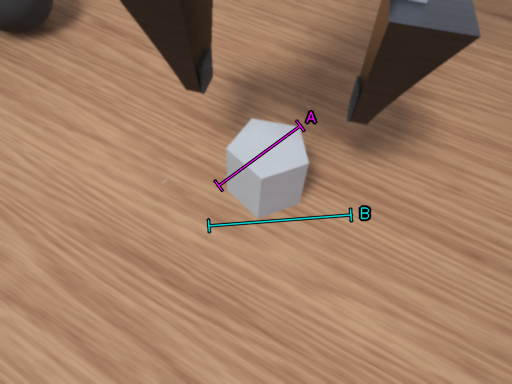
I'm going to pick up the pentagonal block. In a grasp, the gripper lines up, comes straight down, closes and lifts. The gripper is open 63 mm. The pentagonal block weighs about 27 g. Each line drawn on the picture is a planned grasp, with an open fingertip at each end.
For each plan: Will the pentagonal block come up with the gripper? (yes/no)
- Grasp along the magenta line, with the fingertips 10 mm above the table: yes
